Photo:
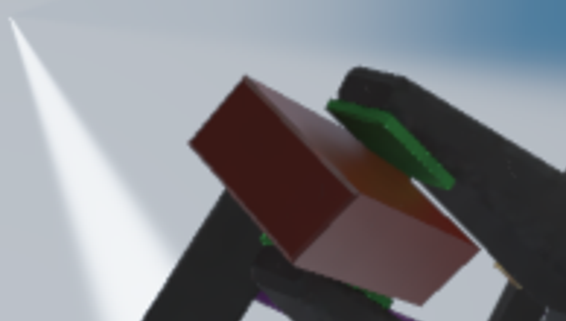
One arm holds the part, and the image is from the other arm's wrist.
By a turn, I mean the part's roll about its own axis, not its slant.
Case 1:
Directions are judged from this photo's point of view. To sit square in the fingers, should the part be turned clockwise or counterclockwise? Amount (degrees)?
24.6° counterclockwise
